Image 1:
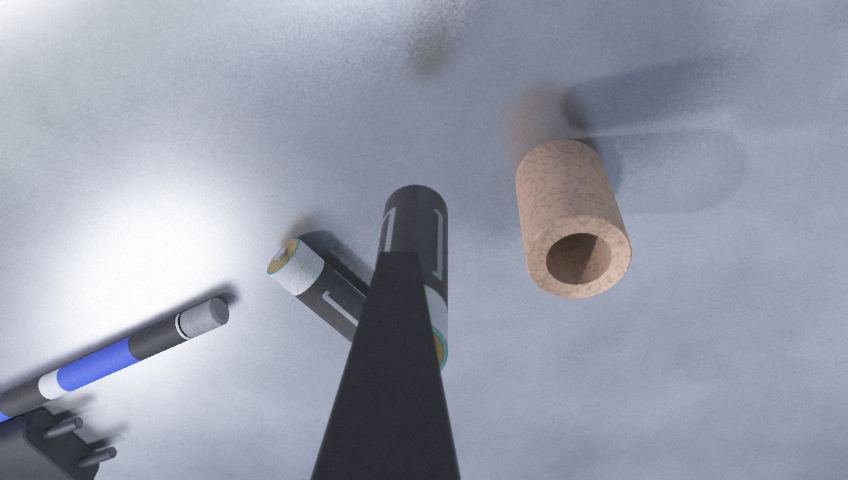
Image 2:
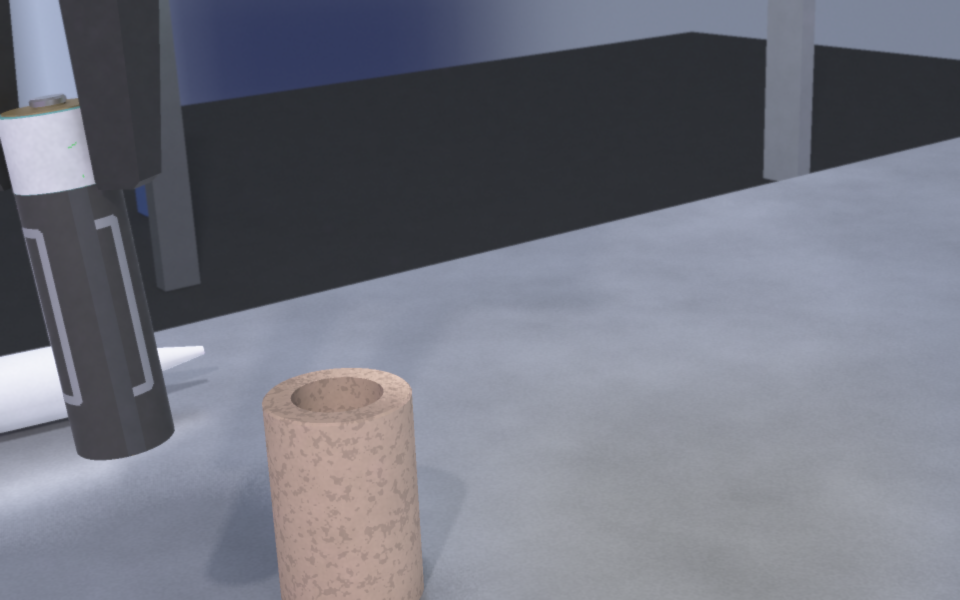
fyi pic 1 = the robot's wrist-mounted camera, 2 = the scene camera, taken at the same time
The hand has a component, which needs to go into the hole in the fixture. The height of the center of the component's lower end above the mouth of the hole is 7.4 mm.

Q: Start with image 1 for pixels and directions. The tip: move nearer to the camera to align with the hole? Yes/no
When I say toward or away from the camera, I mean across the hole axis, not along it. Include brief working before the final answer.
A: Image 1: tip at (415, 212), hole at (578, 259)
Image 2: tip at (126, 442), hole at (337, 394)
Let g be the gap along the axis, d the offset away from image 1's camera, and s the offset to the right in image 1
s ≈ -36.9 mm
In image 1 it looks -18.0 mm out along the axis: 0.62 g + 0.77 d + 0.13 s = -18.0
In image 2 it looks -4.3 mm out along the axis: 0.93 g - 0.09 d + 0.36 s = -4.3
Solving: g = 7.4 mm, d = -23.1 mm
Final answer: No
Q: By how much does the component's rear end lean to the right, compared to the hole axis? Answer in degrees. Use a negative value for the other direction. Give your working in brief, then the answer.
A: Tip at (415, 212)
10 mm back along its center line: (414, 234)
If it were straight, that would be at (413, 238)
The difference has a component of 1.0 px to the right
At about 4.66 px/mm, that's 1.0 / 4.66 = 0.2 mm
Its rear end leans asin(0.2 / 10) = 1° that way, so its tip points to the left
Final answer: 1
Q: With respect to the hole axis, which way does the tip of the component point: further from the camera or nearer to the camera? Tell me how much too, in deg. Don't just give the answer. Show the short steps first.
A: If it were straight, the component would be seen about 34° from end-on
It's seen about 28° from end-on
Its rear end leans 34 - 28 = 6° nearer to the camera, so its tip points further from the camera
Final answer: 6° further
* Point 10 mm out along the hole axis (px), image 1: (584, 285)
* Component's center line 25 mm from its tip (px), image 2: (89, 280)
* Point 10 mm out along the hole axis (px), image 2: (332, 339)
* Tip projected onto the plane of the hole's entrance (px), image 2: (132, 487)
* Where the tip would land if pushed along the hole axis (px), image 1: (417, 195)
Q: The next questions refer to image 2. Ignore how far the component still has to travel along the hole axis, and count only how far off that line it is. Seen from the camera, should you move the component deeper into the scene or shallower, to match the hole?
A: Deeper
